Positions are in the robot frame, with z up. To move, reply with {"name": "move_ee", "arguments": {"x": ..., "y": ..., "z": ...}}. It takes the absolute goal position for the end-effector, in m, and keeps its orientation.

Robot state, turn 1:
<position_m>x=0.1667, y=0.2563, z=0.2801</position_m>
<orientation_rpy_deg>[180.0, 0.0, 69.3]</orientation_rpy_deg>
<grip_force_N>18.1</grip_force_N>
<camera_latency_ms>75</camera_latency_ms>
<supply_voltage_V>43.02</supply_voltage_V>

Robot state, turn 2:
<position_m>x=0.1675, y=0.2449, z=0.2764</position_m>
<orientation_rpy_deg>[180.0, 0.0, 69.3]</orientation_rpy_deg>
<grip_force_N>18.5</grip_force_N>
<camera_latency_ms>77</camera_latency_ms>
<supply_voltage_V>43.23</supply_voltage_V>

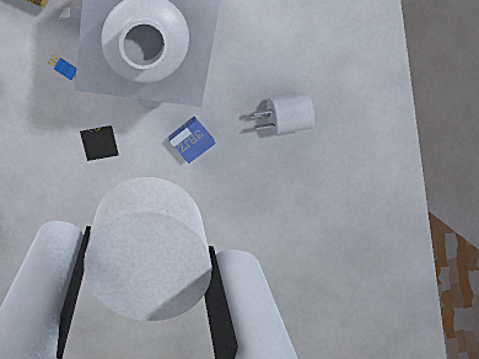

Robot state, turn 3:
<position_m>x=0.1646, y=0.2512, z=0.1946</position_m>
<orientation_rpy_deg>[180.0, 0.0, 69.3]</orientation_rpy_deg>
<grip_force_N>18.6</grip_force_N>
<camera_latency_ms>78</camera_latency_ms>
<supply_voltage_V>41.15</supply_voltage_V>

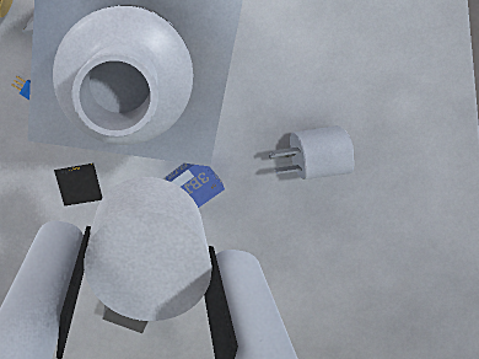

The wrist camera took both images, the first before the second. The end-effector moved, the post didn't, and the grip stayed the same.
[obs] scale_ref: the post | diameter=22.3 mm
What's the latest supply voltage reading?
41.15 V
